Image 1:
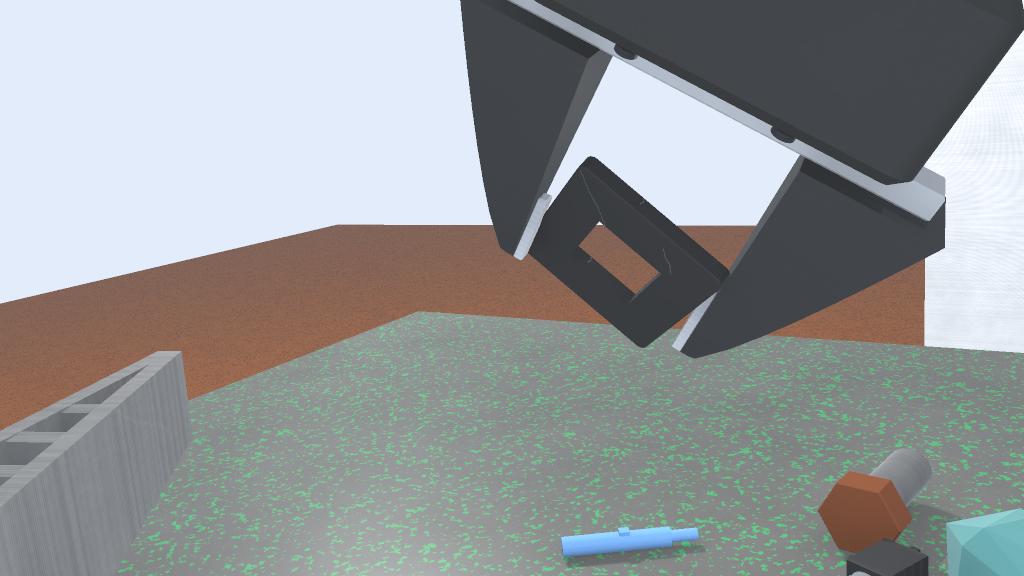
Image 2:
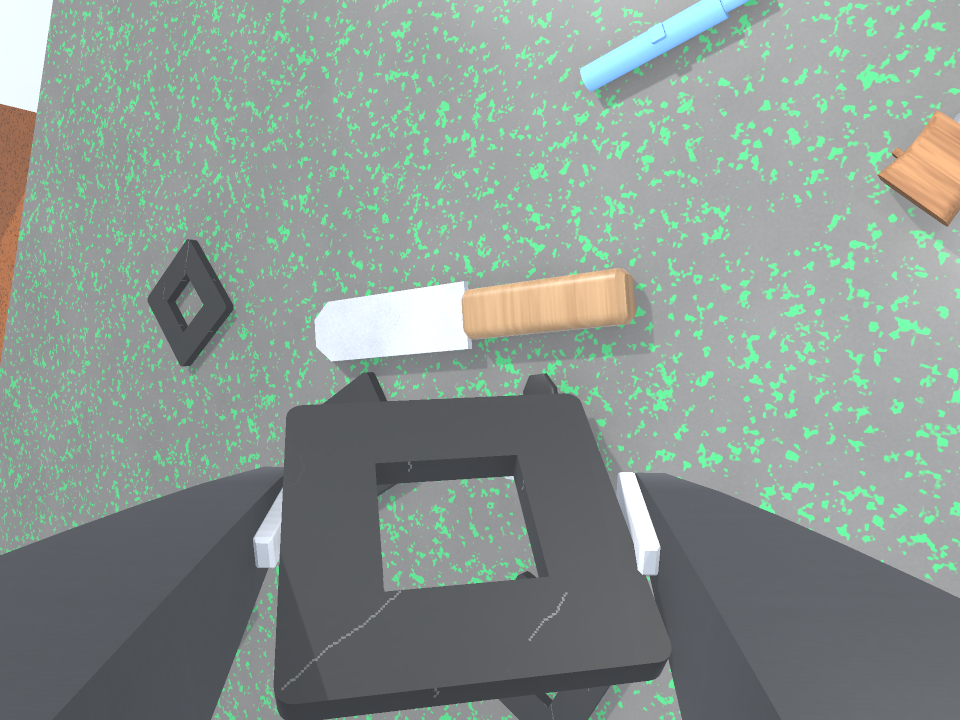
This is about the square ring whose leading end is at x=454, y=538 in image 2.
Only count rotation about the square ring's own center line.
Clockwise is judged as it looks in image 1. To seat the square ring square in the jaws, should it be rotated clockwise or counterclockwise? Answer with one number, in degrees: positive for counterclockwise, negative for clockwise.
10.8
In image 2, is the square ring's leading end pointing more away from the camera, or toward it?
away
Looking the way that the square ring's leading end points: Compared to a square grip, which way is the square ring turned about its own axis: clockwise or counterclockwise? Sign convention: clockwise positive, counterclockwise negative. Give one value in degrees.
-10.8
